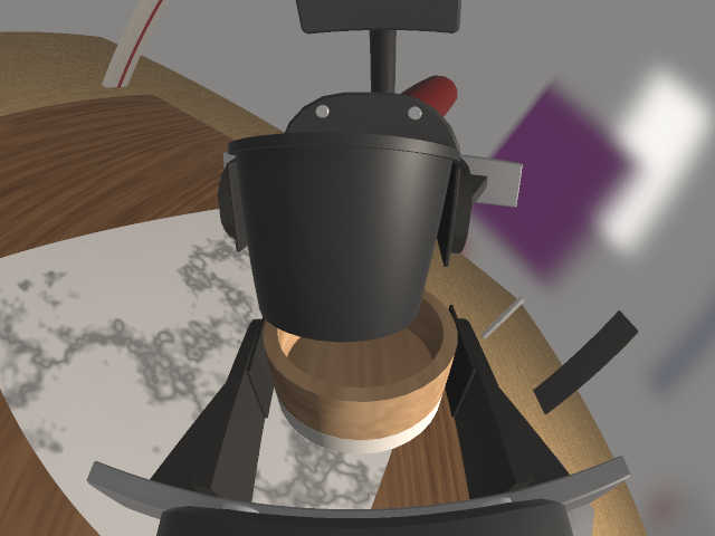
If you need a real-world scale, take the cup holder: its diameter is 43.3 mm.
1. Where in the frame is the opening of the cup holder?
(360, 322)
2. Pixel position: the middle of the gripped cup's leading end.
(338, 301)
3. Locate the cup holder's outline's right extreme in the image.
(441, 321)
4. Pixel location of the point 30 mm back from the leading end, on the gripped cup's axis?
(342, 178)
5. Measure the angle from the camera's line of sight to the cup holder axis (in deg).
51°
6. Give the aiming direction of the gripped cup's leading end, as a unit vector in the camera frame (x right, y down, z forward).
[-0.04, 0.95, 0.31]
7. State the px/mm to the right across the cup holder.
3.8
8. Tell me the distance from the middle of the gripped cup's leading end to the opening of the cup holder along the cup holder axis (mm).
6.7 mm
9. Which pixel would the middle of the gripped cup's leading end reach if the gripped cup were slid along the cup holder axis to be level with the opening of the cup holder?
(339, 322)
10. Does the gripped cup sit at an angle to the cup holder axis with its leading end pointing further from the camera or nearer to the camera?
nearer
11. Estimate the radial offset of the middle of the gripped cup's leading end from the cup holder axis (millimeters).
5.6 mm
